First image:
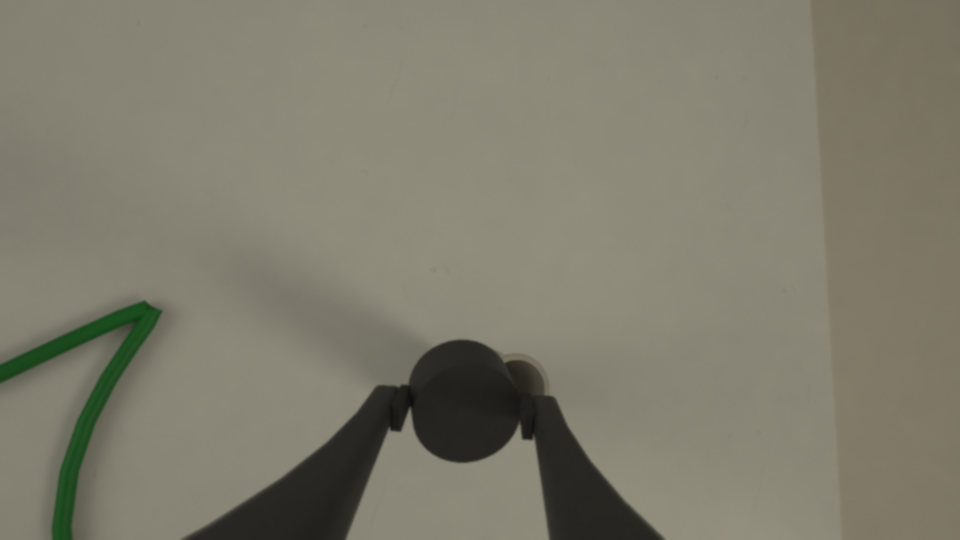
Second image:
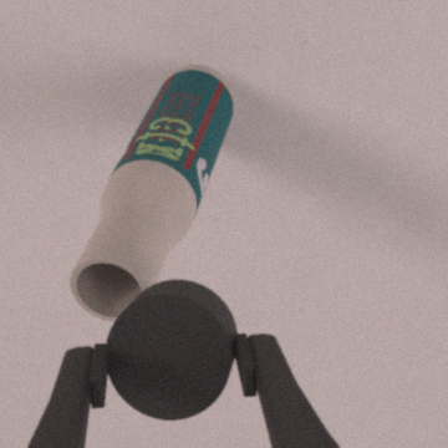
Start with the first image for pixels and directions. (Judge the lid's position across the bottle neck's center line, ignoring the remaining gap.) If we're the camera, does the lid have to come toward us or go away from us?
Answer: away from us
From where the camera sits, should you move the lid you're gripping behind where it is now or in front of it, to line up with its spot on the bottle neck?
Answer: Behind
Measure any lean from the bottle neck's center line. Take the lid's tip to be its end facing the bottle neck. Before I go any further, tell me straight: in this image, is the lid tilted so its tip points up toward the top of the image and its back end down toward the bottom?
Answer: Yes
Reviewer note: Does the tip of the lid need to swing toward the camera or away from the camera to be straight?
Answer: The tip needs to swing 4° toward the camera.
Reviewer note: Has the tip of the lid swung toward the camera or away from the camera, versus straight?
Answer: The tip has swung 4° away from the camera.
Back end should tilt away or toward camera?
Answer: away
